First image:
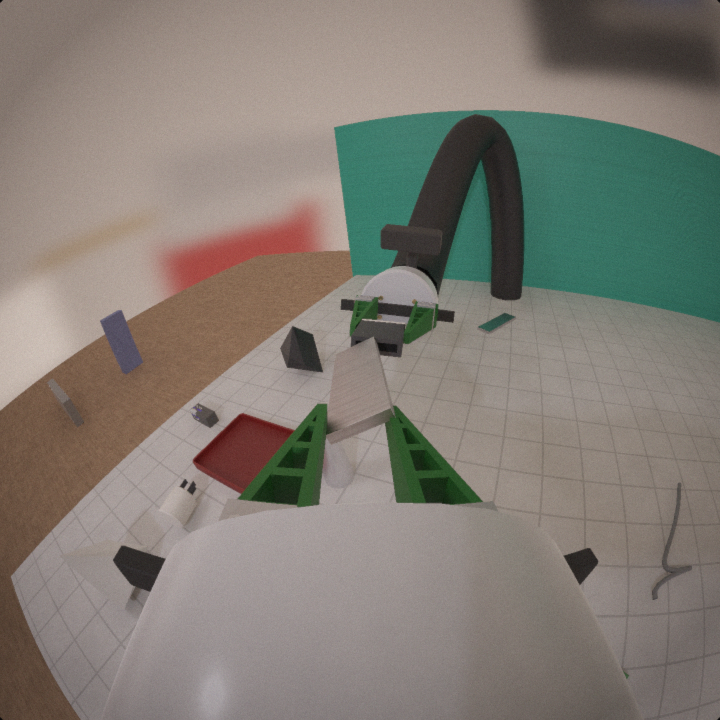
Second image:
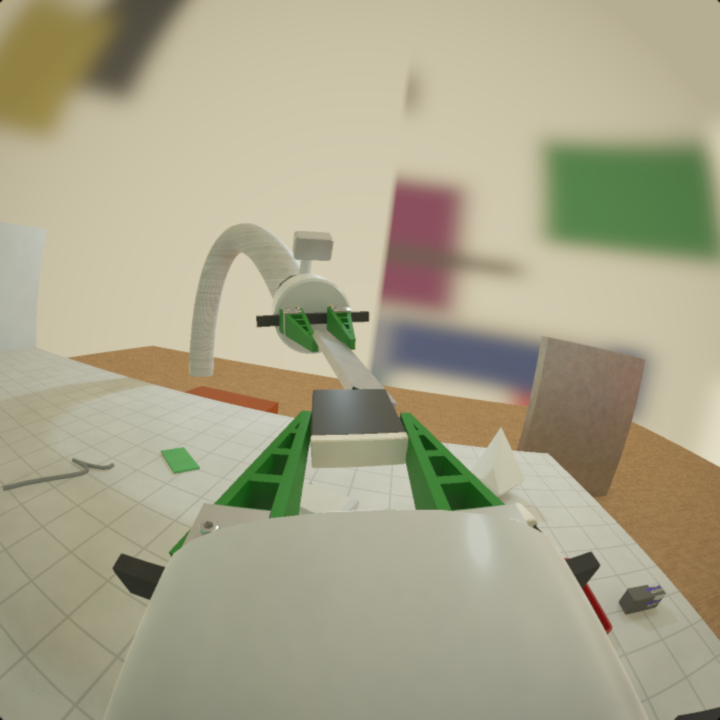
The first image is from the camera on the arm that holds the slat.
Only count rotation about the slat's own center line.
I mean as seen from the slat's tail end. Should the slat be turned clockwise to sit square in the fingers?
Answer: Yes

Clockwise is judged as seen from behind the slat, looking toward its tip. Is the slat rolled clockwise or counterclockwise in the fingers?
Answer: Counterclockwise

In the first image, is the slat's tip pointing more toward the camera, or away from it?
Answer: Away

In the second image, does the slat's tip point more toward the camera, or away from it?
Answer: Toward

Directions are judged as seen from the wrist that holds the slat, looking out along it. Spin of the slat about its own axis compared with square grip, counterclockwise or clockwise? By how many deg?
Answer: Counterclockwise, 28°
